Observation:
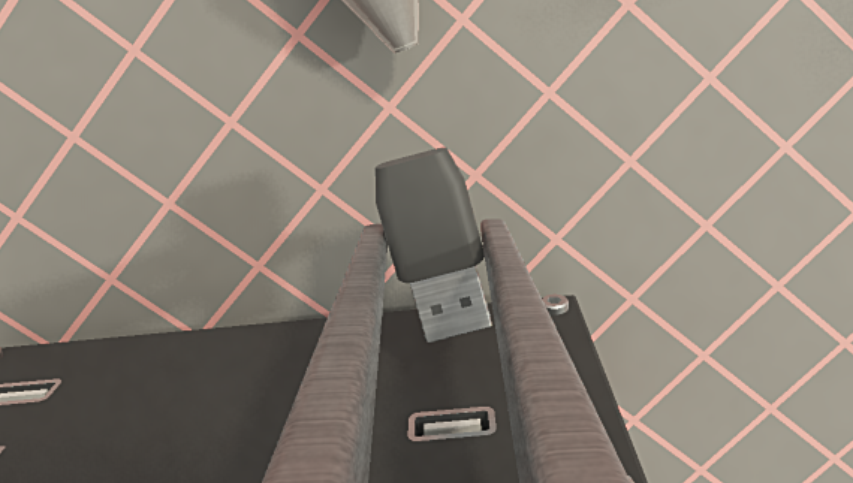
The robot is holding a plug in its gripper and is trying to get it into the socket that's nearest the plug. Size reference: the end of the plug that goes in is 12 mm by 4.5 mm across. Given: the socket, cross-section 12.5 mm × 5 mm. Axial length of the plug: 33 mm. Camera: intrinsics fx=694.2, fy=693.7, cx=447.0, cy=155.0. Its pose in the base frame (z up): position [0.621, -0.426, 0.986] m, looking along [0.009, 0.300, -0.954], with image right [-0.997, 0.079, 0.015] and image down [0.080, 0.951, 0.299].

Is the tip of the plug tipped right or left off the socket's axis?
right
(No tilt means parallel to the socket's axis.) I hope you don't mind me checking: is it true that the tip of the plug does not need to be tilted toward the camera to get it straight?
Yes
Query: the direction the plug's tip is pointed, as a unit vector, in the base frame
[-0.18, 0.97, 0.15]
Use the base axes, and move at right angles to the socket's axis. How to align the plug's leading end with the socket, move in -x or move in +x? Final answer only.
+x
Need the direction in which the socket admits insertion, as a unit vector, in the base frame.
[-0.02, 1.00, 0.00]
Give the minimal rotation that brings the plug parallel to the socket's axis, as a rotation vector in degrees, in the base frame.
[-9, 0, -9]
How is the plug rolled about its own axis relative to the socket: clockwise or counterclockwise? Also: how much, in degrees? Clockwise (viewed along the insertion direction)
1° counterclockwise
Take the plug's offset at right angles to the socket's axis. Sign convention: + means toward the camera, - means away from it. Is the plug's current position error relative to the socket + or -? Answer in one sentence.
The error is -.
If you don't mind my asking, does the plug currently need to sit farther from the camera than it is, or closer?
closer
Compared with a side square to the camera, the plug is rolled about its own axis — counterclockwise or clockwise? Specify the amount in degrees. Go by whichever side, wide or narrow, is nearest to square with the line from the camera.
5° clockwise
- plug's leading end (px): [459, 330]
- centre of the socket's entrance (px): [451, 423]
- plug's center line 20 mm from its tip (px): [430, 226]
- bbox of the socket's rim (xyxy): [414, 410, 490, 437]
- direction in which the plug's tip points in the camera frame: [0.26, 0.96, 0.15]
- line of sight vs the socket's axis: 52°
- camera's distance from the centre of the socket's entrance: 12.5 cm
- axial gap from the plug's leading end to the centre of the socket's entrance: 0.0101 m
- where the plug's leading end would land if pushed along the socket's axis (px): [464, 378]
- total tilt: 13°
